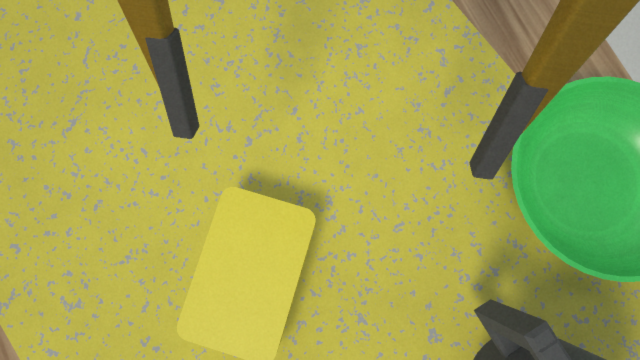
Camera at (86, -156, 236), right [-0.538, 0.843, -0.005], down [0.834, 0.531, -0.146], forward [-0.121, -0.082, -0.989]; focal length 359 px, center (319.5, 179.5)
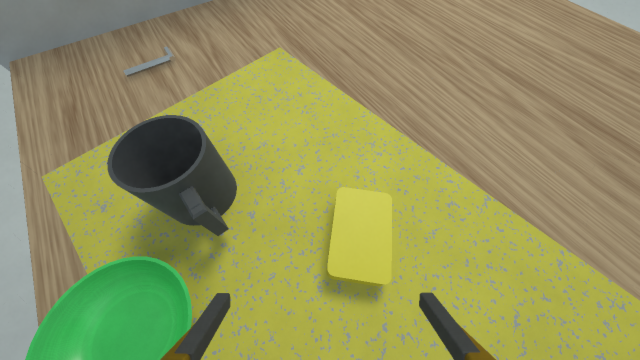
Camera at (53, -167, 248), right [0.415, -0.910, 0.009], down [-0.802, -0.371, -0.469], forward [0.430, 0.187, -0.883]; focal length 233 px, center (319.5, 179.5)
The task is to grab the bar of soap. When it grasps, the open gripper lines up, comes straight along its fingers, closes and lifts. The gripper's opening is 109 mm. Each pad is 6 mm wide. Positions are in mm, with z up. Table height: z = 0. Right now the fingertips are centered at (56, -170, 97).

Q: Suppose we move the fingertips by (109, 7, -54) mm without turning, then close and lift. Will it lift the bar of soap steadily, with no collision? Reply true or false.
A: false

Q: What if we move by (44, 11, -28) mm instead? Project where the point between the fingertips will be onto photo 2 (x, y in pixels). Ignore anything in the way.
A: (334, 235)

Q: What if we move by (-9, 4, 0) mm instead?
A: (311, 312)

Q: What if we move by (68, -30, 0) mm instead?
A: (406, 218)

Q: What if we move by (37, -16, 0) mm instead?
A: (371, 250)

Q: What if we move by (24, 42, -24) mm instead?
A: (285, 241)

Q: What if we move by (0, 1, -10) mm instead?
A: (323, 299)

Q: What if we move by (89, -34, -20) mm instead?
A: (409, 205)

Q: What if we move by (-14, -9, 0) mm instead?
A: (330, 334)
